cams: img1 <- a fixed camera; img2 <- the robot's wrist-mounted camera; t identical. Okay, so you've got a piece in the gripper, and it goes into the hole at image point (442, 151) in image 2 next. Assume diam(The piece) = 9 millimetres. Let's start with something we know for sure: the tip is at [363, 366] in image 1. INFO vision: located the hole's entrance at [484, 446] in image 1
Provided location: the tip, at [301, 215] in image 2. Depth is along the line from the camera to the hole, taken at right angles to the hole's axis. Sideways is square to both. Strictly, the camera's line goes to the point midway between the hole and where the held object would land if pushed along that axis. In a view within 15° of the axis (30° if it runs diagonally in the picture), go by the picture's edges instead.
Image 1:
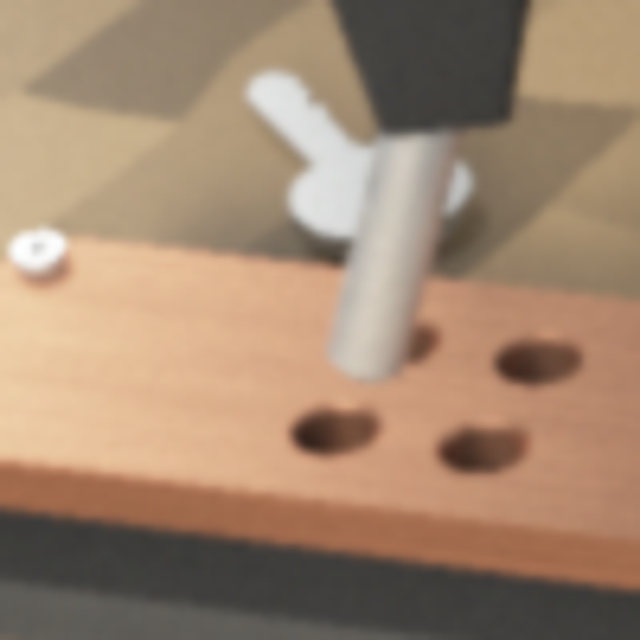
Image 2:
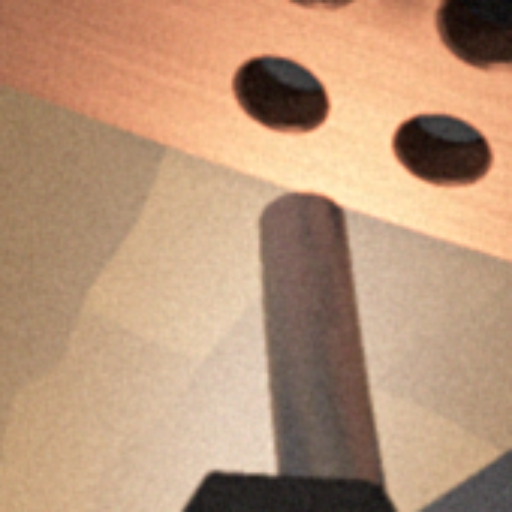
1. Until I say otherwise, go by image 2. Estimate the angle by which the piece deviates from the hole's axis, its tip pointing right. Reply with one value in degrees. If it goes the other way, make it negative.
-18
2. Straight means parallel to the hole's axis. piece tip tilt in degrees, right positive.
-18
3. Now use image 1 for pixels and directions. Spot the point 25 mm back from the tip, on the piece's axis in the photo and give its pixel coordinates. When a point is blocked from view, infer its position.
[411, 174]
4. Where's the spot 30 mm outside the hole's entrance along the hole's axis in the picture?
[451, 216]
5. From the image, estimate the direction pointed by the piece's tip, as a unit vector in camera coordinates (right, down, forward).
[-0.25, 0.75, 0.62]
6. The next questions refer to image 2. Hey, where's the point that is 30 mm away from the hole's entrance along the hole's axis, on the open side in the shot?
[379, 390]
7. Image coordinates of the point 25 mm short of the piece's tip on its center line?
[323, 423]
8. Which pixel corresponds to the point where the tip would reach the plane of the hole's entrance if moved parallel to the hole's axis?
[331, 136]
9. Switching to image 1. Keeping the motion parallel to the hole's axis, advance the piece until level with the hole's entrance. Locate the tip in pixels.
[377, 451]
